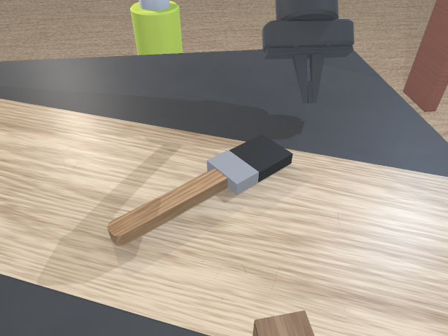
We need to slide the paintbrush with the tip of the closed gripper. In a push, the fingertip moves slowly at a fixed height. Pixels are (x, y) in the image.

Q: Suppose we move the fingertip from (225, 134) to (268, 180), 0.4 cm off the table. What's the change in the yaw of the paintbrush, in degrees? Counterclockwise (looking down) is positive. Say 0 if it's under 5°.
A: -29
